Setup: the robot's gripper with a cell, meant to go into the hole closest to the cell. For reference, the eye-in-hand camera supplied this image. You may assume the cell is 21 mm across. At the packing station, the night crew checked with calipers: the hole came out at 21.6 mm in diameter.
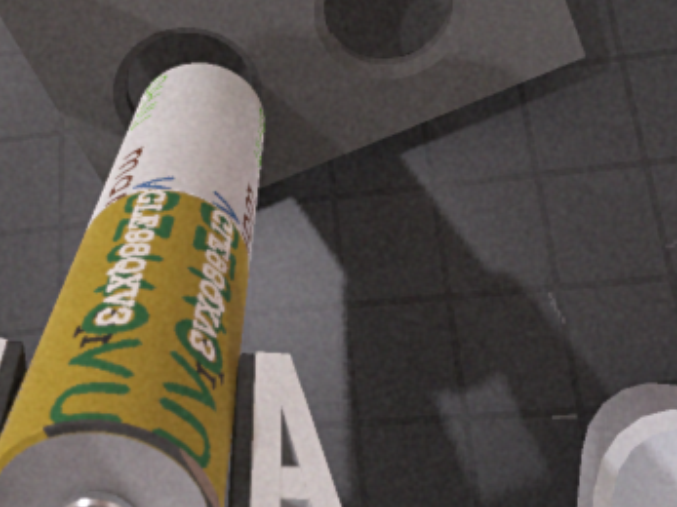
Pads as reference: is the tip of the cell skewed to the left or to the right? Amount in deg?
right, 3.1°

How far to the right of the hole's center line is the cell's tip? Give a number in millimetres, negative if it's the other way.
+3

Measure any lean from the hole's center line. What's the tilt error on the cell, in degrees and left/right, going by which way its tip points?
3.3° right

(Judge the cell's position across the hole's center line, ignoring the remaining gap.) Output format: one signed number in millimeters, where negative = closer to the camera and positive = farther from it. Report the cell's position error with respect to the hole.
2

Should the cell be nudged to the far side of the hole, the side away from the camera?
No

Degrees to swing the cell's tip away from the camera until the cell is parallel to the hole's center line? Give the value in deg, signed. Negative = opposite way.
-1.8

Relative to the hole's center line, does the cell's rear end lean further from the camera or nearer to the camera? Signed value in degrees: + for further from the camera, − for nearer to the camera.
-1.8
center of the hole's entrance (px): x=188, y=95
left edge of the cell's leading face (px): x=138, y=110
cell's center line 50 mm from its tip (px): x=143, y=346
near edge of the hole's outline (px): x=197, y=38
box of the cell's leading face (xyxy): [138, 62, 264, 176]
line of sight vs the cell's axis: 29.4°
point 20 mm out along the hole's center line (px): x=176, y=163
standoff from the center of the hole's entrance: 3 mm
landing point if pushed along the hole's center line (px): x=202, y=109
